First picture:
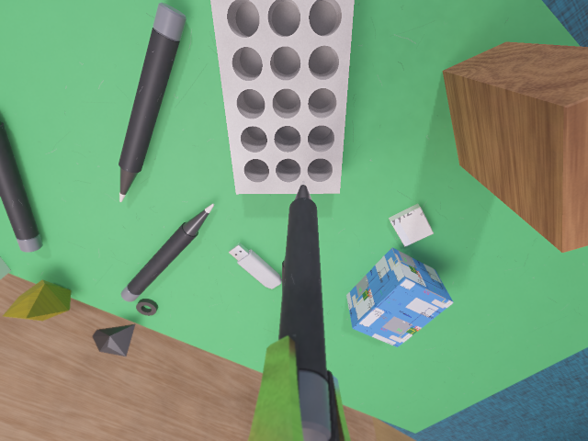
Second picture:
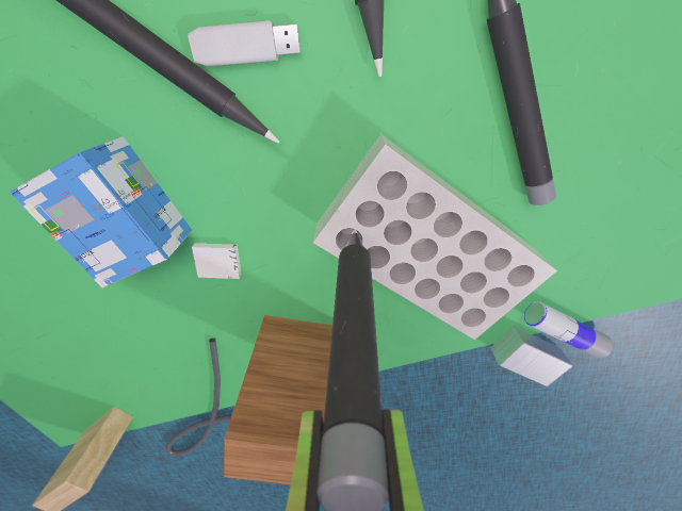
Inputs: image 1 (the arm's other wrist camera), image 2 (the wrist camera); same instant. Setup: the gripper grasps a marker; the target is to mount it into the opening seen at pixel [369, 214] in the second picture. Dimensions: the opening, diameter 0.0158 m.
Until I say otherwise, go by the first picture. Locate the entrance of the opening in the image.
(288, 170)
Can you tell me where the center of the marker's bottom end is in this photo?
(303, 181)
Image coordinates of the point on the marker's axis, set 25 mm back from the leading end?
(303, 203)
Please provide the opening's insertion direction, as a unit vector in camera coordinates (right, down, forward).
[0.02, -0.54, 0.84]
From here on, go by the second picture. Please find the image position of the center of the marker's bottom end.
(354, 230)
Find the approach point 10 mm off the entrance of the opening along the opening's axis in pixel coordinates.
(370, 221)
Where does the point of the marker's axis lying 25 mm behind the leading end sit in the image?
(354, 251)
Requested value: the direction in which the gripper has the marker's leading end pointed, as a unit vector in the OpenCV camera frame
[0.04, -0.47, 0.88]
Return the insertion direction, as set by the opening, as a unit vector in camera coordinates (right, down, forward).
[0.02, -0.50, 0.87]
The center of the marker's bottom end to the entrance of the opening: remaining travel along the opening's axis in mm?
9 mm
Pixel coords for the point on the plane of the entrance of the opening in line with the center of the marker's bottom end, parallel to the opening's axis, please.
(354, 223)
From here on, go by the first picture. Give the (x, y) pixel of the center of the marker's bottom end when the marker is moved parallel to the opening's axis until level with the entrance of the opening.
(303, 175)
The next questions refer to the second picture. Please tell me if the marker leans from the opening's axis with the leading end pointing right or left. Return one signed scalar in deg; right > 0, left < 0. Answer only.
1
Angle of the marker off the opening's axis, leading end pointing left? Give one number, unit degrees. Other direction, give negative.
-1
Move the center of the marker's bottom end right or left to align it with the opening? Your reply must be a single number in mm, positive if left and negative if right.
-9
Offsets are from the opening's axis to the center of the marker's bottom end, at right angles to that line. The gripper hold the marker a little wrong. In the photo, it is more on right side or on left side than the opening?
Left side
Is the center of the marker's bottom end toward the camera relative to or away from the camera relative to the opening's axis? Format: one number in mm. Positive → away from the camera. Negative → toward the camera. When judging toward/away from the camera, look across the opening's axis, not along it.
5
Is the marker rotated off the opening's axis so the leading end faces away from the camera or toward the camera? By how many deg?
2 degrees away
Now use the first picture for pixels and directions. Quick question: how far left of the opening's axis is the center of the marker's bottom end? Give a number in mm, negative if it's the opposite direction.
-9
